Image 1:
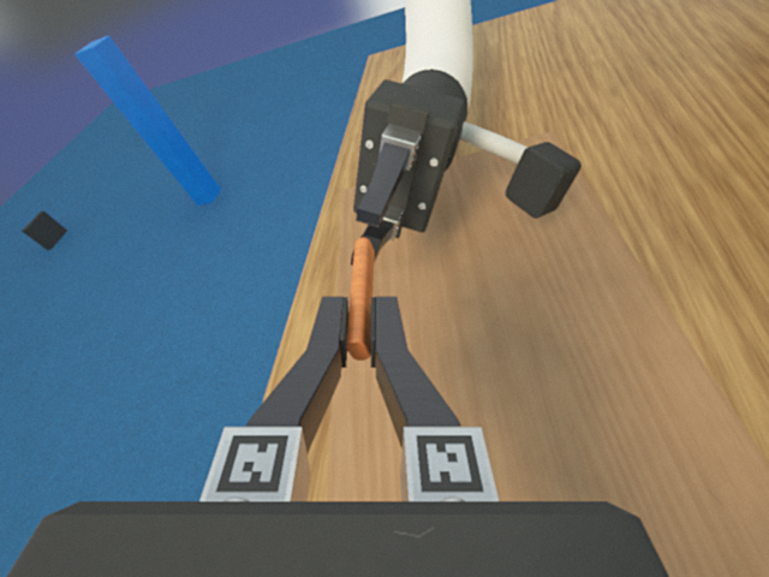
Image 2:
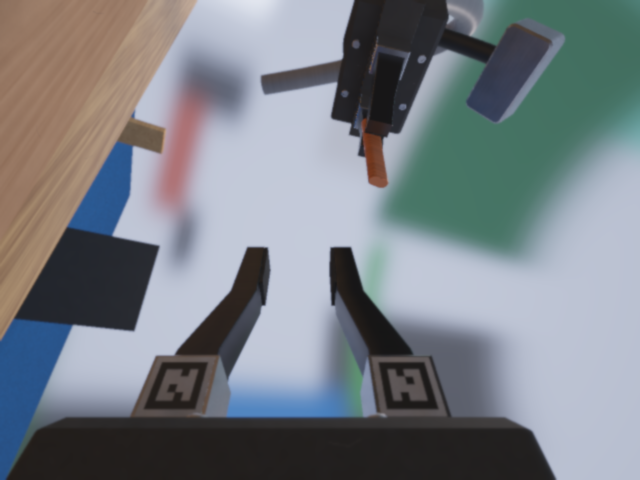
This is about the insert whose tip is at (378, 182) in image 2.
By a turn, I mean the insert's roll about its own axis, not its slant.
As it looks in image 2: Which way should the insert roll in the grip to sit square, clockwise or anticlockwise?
Anticlockwise

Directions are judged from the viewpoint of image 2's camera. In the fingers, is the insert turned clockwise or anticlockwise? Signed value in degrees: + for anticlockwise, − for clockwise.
-17

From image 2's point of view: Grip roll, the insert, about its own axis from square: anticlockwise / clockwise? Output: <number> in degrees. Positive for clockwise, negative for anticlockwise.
17

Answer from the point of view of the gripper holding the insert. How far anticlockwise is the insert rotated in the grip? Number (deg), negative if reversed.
17
